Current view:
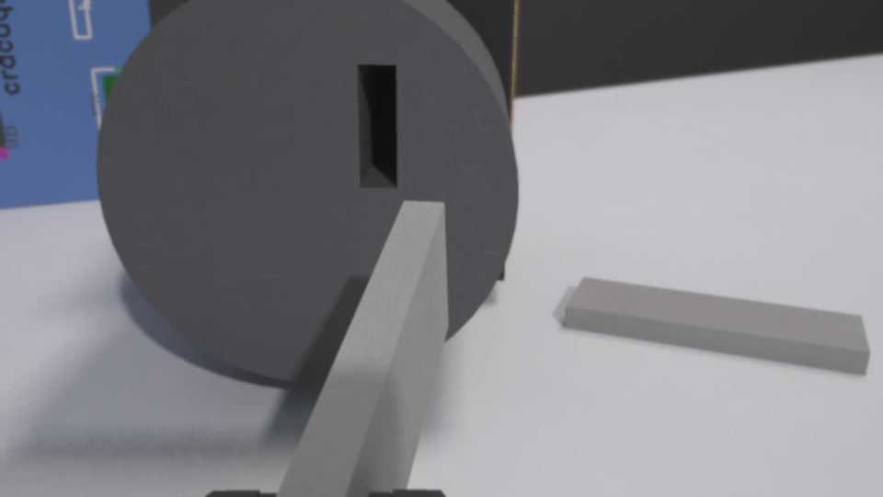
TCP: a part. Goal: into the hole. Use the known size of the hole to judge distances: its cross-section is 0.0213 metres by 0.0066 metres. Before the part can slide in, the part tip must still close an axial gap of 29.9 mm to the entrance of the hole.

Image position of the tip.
(427, 265)

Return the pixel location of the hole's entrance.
(377, 127)

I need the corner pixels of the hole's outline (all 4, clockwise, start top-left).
(357, 64), (396, 64), (397, 188), (360, 187)

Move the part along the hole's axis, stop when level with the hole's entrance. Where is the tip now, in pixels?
(436, 204)

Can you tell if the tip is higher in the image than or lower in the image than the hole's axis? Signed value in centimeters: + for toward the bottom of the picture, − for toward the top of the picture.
1.36

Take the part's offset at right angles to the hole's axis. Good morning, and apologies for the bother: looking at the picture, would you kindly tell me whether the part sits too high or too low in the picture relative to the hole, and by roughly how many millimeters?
Too low, by 13.6 mm

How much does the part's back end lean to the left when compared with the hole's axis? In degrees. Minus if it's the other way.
6

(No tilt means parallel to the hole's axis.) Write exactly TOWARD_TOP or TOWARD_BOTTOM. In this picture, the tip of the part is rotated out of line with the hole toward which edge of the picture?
TOWARD_TOP

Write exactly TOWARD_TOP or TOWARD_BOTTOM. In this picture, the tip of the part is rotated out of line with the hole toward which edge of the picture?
TOWARD_TOP

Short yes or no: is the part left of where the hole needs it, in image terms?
No

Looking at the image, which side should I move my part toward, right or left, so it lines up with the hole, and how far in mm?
Left, 10.1 mm

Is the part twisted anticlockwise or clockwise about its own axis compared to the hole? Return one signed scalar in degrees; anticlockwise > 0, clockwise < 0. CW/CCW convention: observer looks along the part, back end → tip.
1

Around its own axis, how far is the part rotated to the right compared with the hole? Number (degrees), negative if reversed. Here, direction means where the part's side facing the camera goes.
-1

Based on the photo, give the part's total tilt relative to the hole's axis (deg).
12°
